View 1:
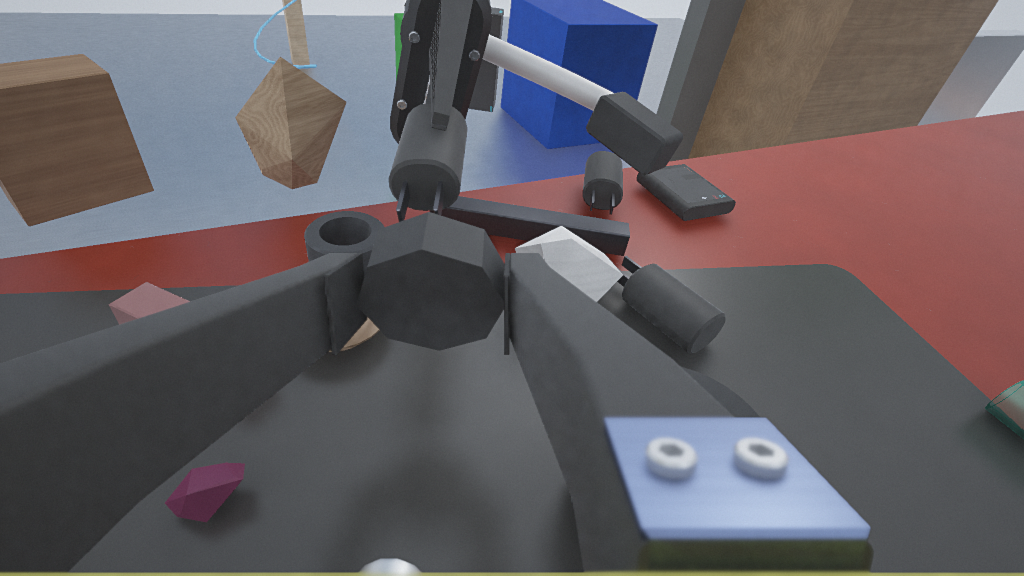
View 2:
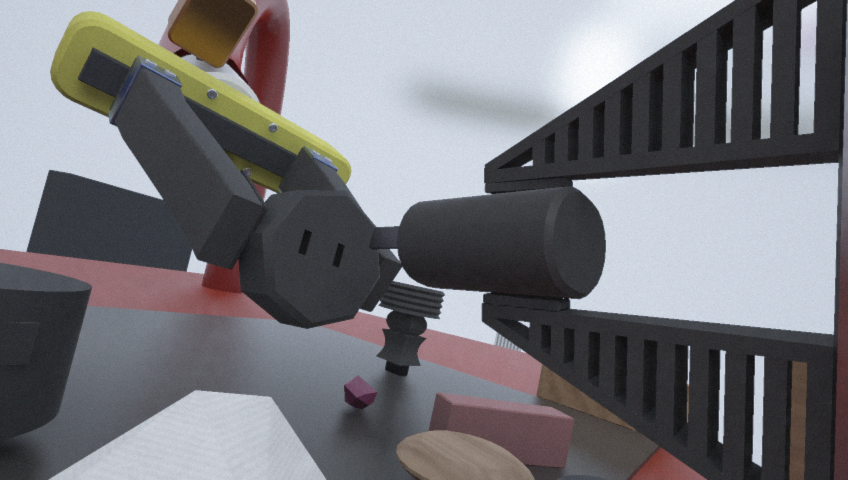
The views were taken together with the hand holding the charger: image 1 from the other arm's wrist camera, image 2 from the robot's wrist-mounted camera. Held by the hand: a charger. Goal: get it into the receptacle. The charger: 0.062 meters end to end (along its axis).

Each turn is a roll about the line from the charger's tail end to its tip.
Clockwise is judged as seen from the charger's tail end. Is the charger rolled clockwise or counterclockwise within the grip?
Clockwise
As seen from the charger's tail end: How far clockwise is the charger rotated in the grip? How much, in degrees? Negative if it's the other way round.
19
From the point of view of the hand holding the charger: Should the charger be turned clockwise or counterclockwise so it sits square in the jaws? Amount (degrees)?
Counterclockwise, 19°
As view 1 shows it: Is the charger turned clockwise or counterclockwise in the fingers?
Counterclockwise
